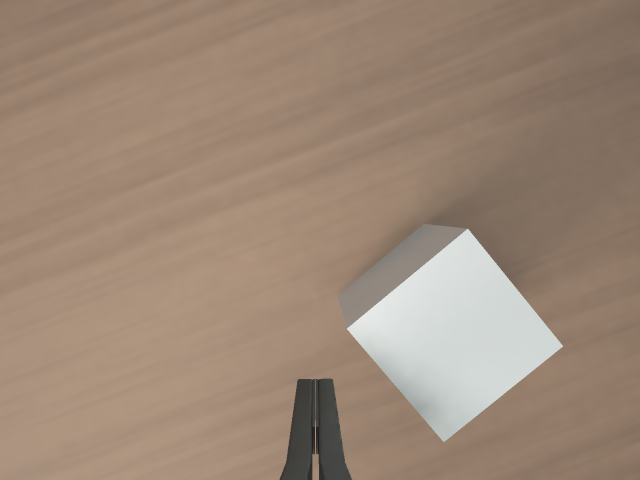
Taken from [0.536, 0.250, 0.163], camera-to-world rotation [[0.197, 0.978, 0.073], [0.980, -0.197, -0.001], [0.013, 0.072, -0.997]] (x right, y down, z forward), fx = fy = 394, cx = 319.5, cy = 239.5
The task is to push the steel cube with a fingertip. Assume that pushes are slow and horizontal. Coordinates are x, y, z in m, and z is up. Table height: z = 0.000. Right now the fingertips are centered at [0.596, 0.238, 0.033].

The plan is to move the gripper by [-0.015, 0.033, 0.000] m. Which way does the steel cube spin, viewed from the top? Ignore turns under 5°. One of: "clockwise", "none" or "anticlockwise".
clockwise

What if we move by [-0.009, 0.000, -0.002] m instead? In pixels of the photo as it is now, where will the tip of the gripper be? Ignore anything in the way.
[310, 364]

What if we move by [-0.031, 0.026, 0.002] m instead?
[375, 291]
